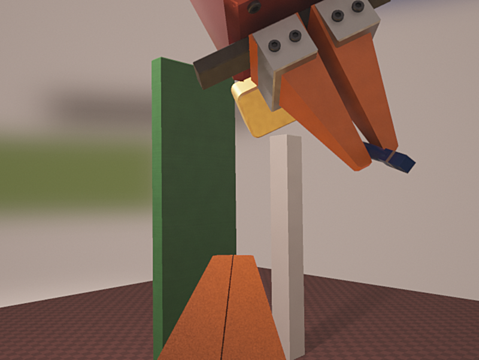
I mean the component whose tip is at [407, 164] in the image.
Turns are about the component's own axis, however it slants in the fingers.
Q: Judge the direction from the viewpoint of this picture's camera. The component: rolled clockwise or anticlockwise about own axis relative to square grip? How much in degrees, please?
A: 30° anticlockwise

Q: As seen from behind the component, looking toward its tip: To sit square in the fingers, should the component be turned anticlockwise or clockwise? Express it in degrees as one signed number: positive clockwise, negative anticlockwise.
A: -30
